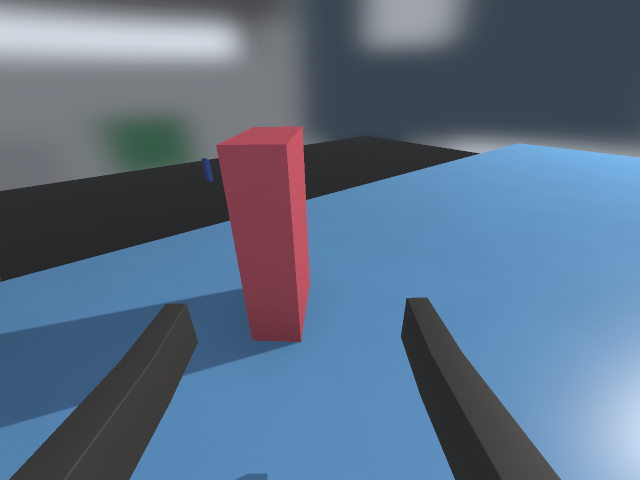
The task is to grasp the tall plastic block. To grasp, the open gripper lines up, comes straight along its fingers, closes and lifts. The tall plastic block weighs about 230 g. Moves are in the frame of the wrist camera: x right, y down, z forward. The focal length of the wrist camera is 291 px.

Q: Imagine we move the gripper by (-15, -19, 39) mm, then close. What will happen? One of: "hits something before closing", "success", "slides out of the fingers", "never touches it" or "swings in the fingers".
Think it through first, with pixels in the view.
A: Open fingertips: (195, 268) and (354, 264)
Their height above the table: 61 mm
Way in: clear.
Between the pads: nothing. They close 3 mm short of it.
Answer: never touches it

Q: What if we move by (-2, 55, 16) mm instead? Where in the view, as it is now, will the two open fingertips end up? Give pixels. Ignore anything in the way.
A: (202, 433) and (388, 429)

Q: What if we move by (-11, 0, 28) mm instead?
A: (196, 307) and (366, 303)
